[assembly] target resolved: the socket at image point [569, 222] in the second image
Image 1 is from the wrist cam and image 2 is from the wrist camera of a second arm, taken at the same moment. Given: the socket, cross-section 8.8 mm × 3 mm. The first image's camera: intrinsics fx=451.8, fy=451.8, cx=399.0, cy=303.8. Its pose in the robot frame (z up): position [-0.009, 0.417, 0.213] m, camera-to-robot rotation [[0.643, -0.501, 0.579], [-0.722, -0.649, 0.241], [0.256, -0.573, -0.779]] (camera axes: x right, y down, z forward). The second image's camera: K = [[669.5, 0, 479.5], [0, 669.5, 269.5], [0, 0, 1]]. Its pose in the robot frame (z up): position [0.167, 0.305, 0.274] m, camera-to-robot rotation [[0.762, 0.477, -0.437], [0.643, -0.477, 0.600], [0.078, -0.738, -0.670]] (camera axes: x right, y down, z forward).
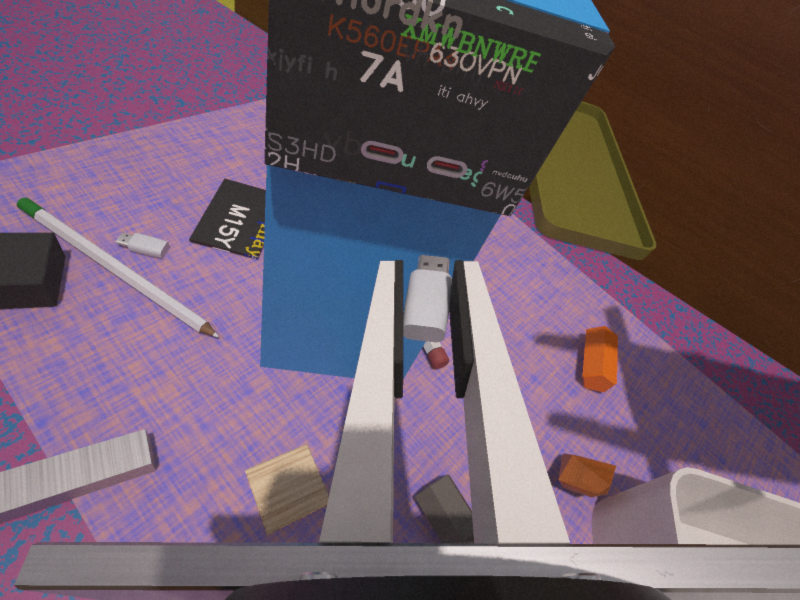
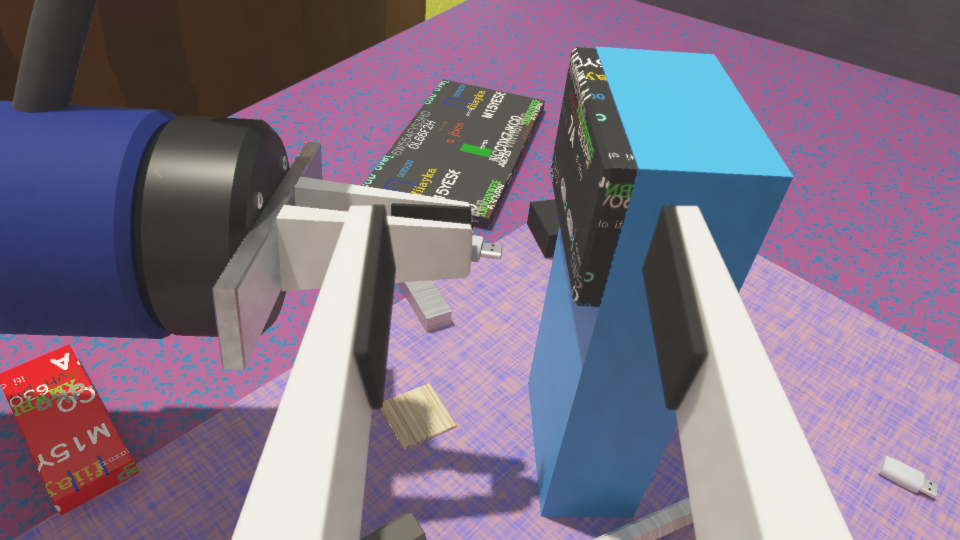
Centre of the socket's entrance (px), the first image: (447, 167)

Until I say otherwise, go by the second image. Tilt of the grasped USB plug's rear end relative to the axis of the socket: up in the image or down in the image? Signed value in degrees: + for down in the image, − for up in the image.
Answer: -5

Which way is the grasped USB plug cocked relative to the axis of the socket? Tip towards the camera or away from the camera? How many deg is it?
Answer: 7 degrees towards

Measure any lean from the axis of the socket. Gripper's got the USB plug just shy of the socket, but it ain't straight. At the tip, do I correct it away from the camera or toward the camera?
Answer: Away
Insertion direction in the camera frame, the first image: [0.00, -0.80, 0.59]

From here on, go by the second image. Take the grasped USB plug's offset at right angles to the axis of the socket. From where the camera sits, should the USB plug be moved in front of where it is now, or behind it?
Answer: in front

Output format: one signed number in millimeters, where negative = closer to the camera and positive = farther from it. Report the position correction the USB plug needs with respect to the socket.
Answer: -8.8
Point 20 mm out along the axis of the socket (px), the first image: (451, 219)
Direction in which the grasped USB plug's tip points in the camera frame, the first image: [0.15, -0.78, 0.61]
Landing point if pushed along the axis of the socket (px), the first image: (431, 206)
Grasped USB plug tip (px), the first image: (434, 258)
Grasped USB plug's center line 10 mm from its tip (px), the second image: (472, 248)
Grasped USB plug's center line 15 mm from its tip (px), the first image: (427, 302)
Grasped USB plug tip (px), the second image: (501, 252)
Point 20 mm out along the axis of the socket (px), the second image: (508, 219)

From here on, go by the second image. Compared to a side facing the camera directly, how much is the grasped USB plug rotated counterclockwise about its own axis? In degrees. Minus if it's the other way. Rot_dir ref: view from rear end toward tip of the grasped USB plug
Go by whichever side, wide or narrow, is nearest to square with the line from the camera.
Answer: -25

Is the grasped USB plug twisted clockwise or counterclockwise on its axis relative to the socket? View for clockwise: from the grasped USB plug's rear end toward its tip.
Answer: Counterclockwise
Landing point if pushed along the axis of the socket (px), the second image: (562, 255)
